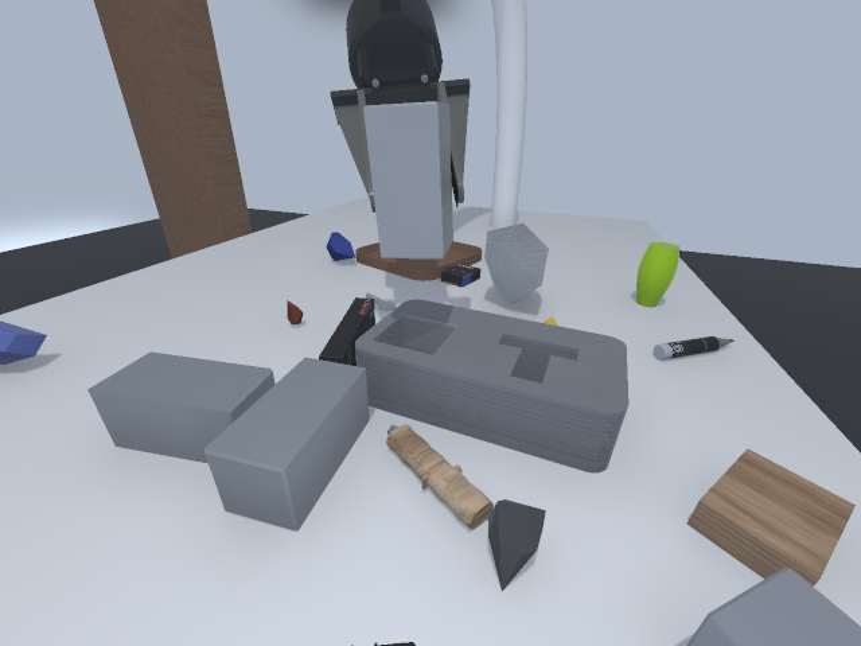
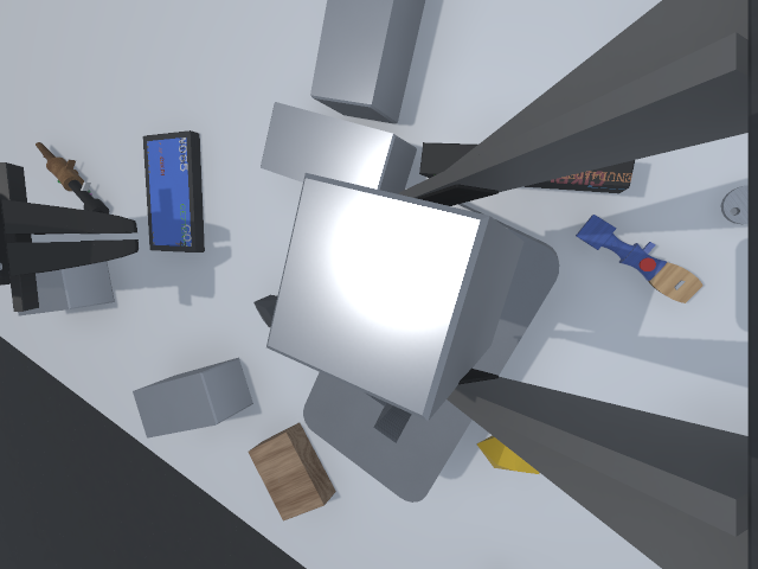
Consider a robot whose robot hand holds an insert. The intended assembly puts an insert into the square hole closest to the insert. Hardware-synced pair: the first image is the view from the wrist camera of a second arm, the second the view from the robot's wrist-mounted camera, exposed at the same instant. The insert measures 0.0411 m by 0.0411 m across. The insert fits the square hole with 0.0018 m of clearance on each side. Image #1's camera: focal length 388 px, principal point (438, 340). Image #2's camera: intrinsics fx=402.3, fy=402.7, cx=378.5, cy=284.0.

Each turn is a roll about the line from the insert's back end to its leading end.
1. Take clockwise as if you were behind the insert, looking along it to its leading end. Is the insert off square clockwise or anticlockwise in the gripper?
Clockwise
